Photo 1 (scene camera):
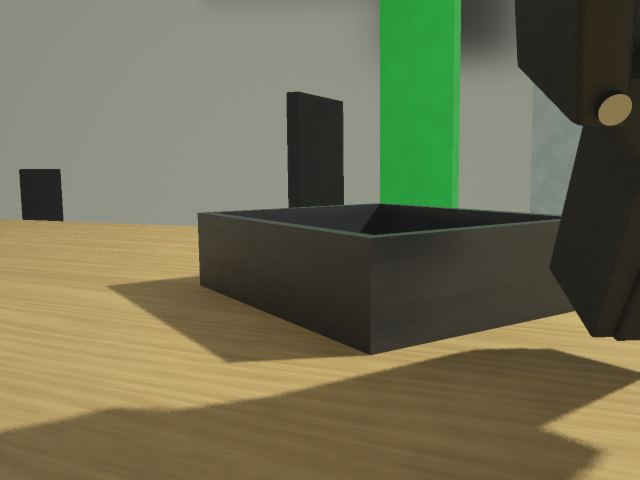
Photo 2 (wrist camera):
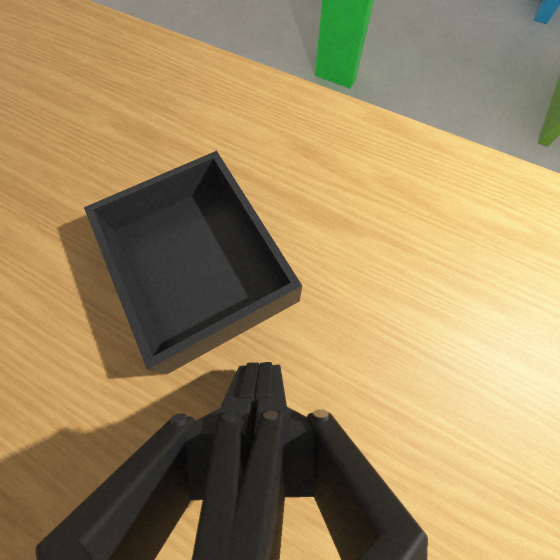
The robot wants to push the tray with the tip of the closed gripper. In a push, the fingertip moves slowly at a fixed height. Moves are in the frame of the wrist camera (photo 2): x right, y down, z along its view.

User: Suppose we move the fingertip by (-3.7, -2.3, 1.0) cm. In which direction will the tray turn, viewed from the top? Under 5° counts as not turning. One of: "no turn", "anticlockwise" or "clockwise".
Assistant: clockwise
